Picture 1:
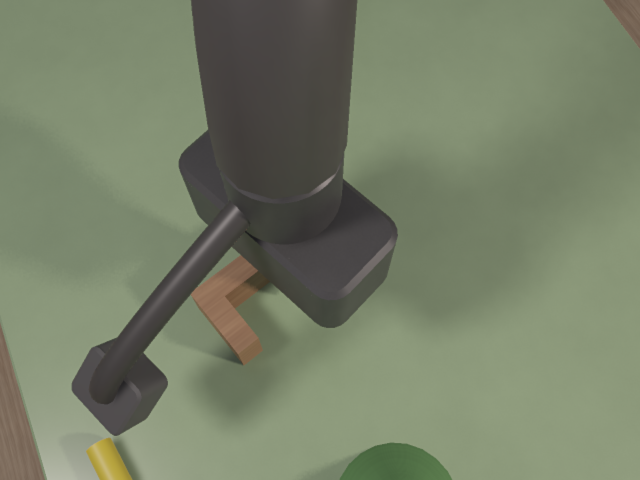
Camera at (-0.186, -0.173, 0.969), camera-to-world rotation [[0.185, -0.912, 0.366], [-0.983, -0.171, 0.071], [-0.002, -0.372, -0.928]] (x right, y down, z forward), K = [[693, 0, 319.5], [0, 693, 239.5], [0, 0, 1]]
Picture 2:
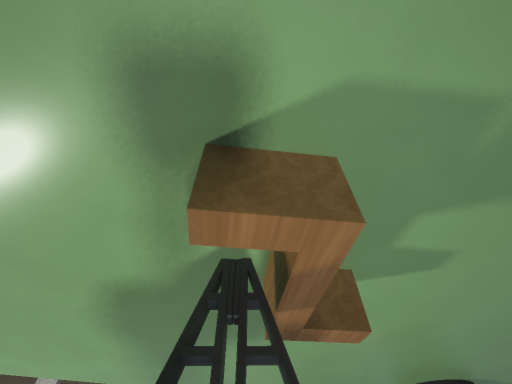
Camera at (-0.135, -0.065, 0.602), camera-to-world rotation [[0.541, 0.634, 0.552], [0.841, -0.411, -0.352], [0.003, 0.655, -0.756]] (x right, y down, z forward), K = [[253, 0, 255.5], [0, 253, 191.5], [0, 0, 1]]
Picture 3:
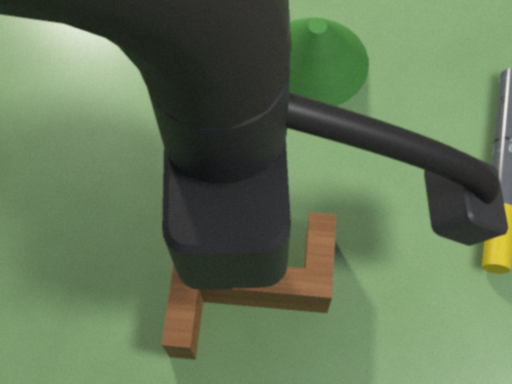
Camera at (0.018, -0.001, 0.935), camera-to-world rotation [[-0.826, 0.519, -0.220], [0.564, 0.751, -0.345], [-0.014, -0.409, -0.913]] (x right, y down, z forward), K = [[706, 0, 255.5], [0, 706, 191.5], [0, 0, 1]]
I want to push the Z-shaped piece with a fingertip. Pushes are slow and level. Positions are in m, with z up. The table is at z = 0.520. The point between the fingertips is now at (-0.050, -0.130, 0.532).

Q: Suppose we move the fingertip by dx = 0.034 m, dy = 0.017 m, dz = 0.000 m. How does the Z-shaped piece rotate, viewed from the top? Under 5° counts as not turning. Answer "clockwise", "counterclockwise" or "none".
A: counterclockwise

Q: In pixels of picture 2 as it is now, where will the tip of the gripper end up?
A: (299, 284)

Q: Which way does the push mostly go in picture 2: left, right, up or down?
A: right

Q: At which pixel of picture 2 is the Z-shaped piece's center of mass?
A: (295, 261)

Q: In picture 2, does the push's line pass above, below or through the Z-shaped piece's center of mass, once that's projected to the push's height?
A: Below it

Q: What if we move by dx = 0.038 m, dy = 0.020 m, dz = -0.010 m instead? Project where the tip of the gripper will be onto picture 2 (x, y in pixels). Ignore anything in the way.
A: (305, 269)

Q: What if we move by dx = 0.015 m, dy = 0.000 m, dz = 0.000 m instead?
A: (253, 277)

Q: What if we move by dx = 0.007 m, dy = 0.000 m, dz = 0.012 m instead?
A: (244, 293)
